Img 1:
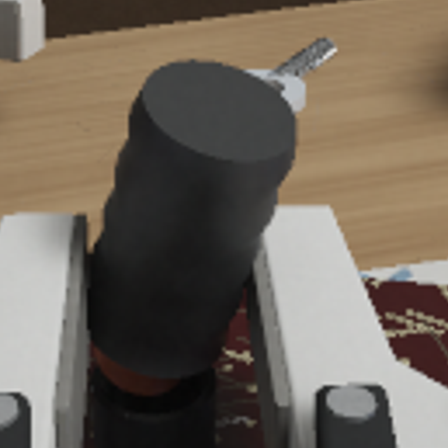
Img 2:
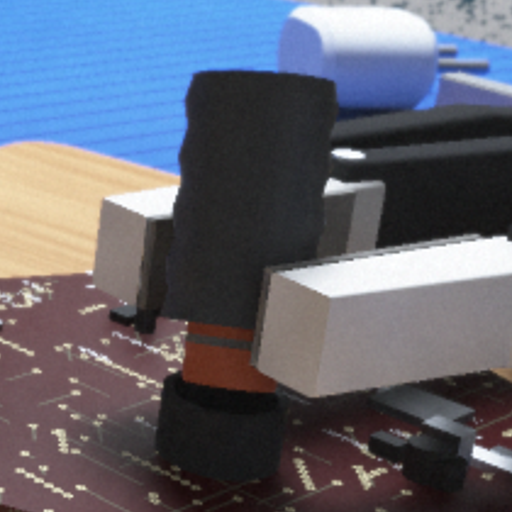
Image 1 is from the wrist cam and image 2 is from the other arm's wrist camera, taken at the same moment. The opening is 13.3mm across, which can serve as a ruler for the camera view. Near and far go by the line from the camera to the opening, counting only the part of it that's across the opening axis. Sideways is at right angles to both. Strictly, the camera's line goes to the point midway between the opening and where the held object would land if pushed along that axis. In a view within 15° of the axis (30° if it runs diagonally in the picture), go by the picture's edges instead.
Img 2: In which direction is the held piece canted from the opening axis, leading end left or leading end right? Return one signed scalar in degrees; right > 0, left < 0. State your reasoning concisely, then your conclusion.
Leading end at (228, 385)
30 mm back along its center line: (253, 166)
If it were straight, that would be at (260, 174)
The difference has a component of 8.4 px left
At about 8.14 px/mm, that's 8.4 / 8.14 = 1.0 mm
Its top leans asin(1.0 / 30) = 2° that way, so its leading end points right
Final answer: 2
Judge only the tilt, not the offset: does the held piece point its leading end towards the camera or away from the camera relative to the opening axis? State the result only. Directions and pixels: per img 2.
Towards
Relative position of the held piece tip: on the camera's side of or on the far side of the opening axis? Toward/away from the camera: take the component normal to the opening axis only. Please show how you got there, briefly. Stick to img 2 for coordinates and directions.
Img 2: leading end at (228, 385), opening at (225, 392)
Img 1: leading end at (139, 358), opening at (153, 378)
Let g be the gap along the axis, d the offset away from img 2's camera, and s the offset to the right in img 2
s ≈ 0.2 mm
In img 2 it looks 1.0 mm out along the axis: 0.92 g + 0.39 d = 1.0
In img 1 it looks 2.6 mm out along the axis: 0.8 g - 0.44 d - 0.41 s = 2.6
Solving: g = 2.1 mm, d = -2.3 mm
Final answer: Camera's side
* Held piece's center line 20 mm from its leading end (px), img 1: (175, 248)
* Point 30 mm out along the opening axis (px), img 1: (145, 171)
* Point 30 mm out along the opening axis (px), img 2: (256, 185)
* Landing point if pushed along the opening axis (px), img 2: (226, 399)
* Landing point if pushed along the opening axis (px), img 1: (140, 371)
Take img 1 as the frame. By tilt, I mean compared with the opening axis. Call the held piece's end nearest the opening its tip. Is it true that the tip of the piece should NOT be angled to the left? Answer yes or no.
yes
